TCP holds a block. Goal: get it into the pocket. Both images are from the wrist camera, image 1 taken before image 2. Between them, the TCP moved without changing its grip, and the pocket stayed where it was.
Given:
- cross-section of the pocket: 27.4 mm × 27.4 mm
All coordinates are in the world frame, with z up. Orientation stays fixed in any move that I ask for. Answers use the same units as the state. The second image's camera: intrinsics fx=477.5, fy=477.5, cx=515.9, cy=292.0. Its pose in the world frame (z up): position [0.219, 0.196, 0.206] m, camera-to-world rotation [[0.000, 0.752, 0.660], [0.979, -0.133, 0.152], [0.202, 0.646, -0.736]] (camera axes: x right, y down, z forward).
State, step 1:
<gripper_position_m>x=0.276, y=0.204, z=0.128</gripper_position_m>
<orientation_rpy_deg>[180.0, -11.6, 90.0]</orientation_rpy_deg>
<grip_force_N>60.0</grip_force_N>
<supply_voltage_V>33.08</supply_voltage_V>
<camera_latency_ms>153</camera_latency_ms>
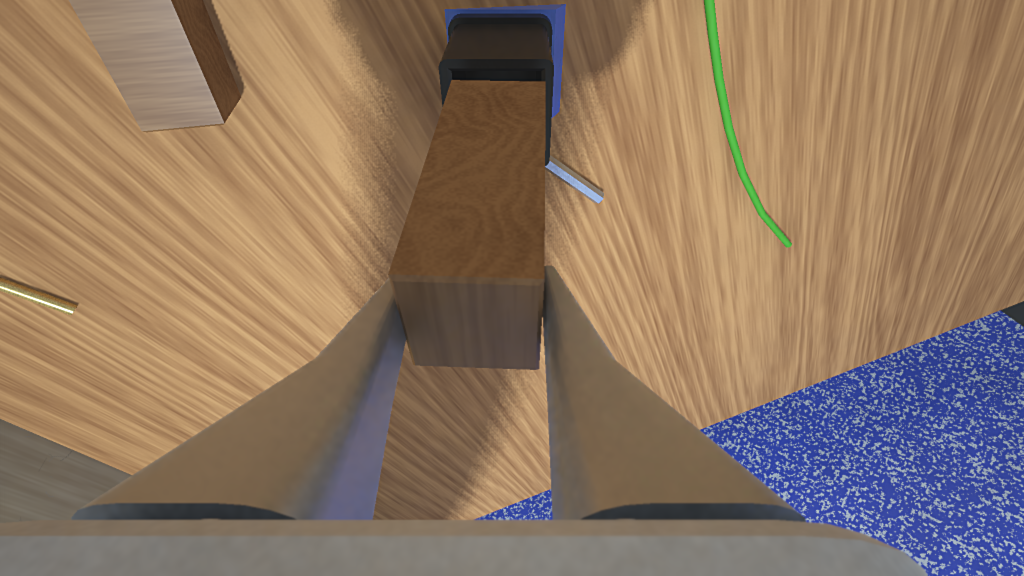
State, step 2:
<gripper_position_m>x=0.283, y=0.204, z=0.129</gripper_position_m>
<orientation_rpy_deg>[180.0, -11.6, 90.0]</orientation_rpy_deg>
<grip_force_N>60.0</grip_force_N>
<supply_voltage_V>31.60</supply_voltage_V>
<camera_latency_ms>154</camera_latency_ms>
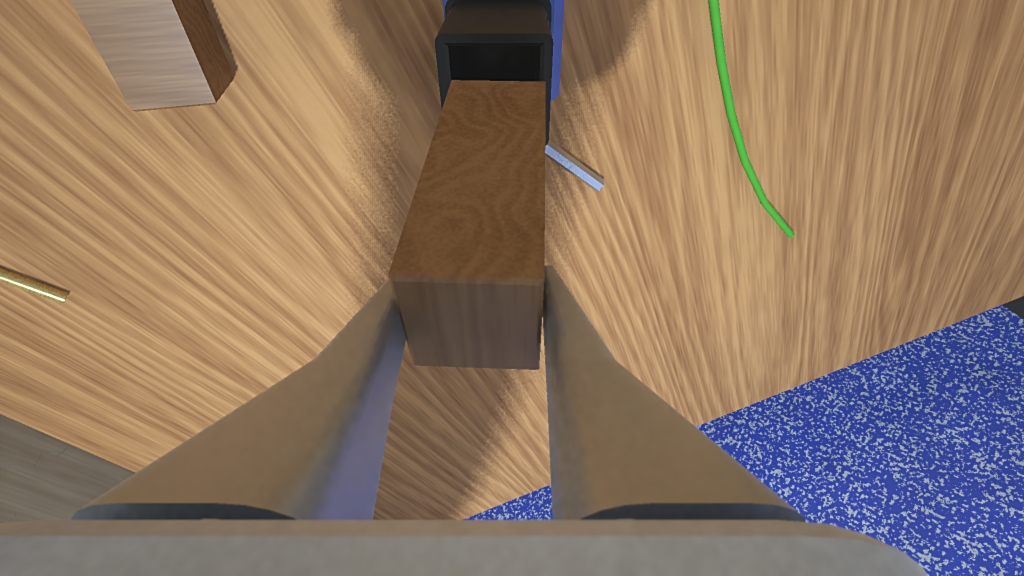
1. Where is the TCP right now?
x=0.283, y=0.204, z=0.129
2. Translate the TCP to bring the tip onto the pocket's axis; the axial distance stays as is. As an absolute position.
x=0.279, y=0.202, z=0.129
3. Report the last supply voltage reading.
31.60 V
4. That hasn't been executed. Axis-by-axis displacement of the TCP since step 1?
x=0.007, y=0.000, z=0.001
